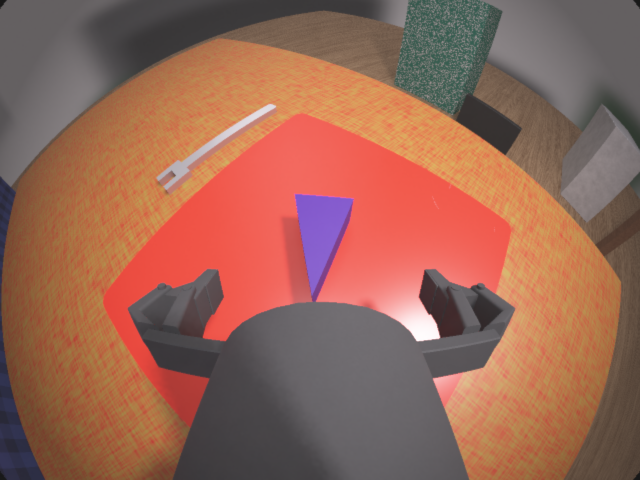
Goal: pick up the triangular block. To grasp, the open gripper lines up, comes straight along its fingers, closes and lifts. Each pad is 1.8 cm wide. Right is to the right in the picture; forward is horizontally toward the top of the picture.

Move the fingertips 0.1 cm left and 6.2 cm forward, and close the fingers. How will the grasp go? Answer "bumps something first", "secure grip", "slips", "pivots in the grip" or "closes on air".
closes on air

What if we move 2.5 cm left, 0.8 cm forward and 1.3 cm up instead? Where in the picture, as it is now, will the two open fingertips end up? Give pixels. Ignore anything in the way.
[174, 258] and [380, 260]

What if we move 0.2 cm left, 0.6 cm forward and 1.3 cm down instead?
[227, 280] and [409, 280]
